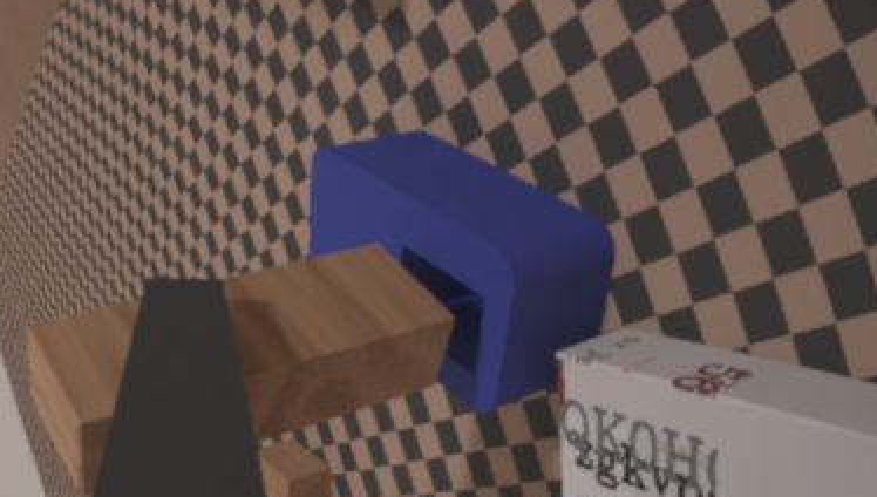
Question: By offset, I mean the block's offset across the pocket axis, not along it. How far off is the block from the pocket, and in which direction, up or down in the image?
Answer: 0.8 mm up
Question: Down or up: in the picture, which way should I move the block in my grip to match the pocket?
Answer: down
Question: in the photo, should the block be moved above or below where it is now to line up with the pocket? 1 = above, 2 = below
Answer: 2
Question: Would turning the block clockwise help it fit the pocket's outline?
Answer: No.
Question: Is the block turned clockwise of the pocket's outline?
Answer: Yes.
